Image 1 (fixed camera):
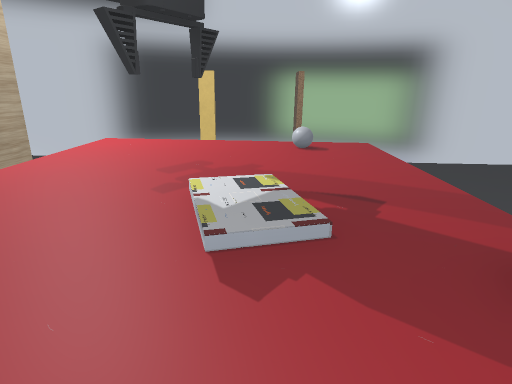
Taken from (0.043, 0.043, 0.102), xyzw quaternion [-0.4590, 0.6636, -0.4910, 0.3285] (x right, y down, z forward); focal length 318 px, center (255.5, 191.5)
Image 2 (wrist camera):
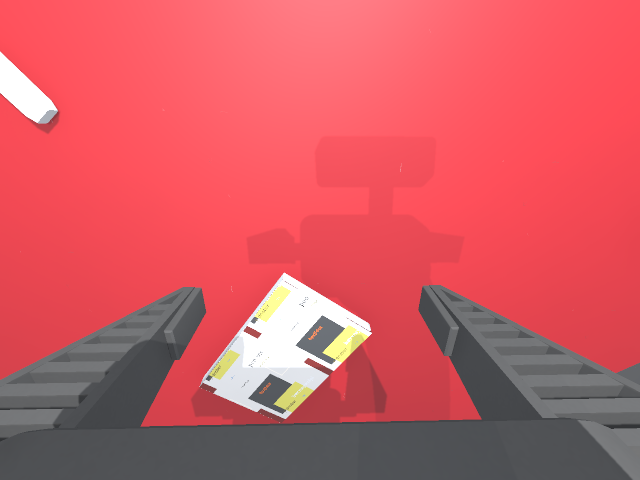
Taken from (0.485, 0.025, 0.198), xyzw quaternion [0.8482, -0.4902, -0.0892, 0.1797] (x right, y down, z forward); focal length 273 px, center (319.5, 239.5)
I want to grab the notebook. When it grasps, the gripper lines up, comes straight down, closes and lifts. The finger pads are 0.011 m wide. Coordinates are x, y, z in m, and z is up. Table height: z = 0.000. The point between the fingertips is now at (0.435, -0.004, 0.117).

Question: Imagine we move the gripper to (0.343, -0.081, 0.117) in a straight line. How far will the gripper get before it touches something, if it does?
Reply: All the way

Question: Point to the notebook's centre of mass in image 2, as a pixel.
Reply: (282, 356)
